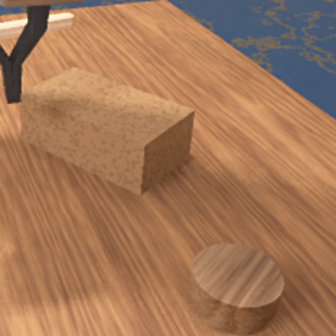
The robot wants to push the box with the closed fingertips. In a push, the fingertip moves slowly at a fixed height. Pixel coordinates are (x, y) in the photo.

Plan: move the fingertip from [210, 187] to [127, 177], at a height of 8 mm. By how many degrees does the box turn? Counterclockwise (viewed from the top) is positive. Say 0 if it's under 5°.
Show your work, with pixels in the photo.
In the photo, it goes mostly left.
The center of mass is at [104, 125]. Projected to the push's height, it's at [103, 138].
The push's line passes below the center of mass.
Pushing left, below the center of mass, turns it clockwise.
Answer: -18
